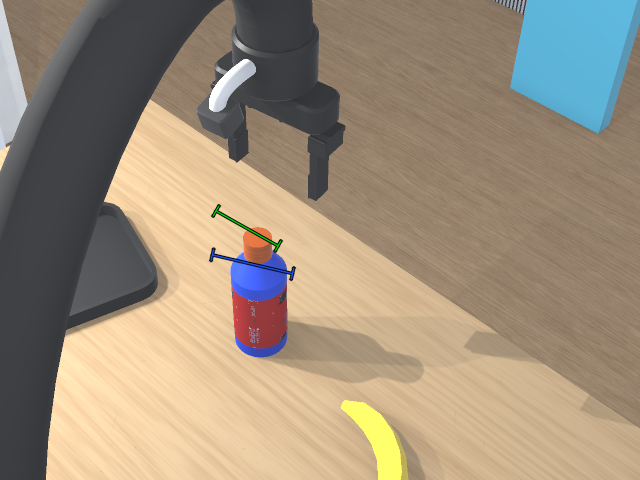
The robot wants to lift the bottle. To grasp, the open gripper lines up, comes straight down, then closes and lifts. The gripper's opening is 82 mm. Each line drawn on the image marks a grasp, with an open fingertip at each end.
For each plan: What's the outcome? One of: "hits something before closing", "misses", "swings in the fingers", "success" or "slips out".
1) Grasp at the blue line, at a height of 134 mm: slips out
